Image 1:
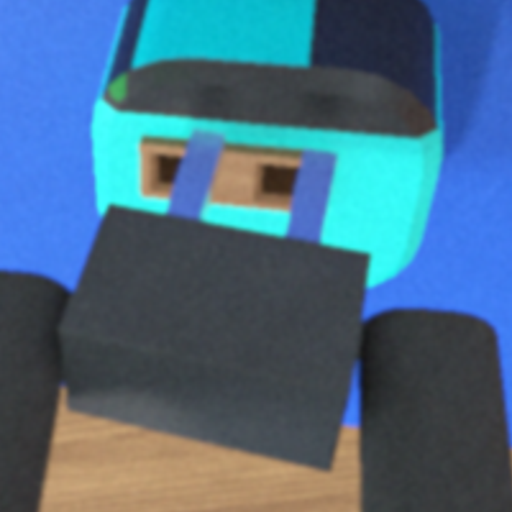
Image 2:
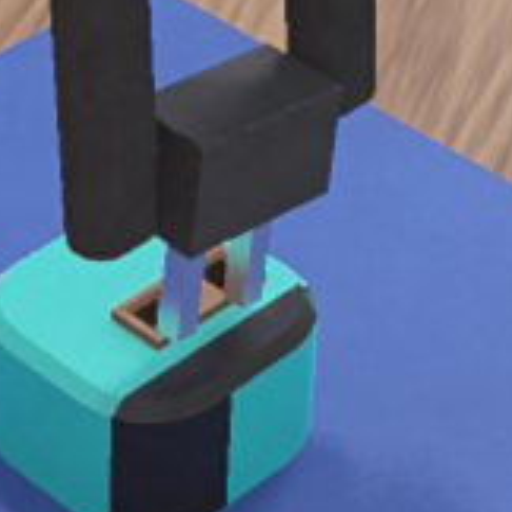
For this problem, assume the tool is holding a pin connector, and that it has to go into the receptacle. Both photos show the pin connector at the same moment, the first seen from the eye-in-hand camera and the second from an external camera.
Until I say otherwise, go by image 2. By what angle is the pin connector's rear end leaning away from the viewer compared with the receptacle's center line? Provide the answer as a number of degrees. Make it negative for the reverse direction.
3.8
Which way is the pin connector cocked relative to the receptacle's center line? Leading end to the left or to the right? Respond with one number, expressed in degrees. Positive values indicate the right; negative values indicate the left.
-3.5
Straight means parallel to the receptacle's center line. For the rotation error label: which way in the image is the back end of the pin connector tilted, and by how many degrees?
Right, 3.5°
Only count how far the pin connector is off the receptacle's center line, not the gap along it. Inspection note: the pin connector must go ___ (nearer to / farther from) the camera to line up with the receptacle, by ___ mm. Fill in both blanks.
Farther from, 7.3 mm
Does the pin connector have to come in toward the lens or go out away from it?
out
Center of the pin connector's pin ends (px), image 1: (263, 152)
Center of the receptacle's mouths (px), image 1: (229, 180)
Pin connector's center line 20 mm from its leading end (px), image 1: (226, 293)
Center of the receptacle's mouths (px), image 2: (189, 290)
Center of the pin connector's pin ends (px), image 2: (209, 314)
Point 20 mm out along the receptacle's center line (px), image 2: (195, 164)
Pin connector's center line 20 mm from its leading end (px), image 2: (225, 181)
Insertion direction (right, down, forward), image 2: [0.00, 0.90, 0.44]
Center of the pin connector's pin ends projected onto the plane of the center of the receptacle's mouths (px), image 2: (209, 328)
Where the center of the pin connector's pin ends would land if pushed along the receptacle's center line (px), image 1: (265, 138)
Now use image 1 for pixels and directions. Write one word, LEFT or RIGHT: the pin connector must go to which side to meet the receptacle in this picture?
LEFT
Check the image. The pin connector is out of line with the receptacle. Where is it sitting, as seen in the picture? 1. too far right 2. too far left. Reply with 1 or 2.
1
